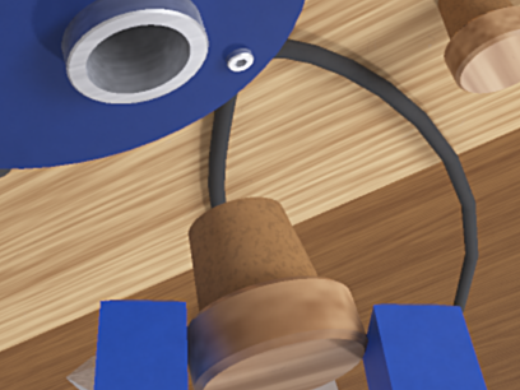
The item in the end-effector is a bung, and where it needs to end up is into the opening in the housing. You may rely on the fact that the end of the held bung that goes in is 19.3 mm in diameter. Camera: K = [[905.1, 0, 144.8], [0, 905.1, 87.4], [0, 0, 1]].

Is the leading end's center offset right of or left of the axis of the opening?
Right

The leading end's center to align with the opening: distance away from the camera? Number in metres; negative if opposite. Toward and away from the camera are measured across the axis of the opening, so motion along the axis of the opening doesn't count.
-0.0069

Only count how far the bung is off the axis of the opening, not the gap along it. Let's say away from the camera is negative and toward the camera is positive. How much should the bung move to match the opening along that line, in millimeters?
+6.9 mm
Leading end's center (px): (236, 223)
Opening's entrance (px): (138, 60)
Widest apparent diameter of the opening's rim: 107 px
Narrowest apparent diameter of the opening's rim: 66 px
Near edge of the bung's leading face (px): (230, 200)
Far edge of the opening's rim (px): (148, 90)
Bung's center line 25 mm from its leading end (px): (281, 368)
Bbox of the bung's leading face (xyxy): [188, 197, 283, 247]
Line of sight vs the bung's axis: 64°
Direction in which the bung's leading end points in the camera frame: [-0.22, -0.78, 0.59]
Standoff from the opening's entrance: 0.0330 m
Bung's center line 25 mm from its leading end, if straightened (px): (281, 368)
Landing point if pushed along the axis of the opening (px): (188, 69)
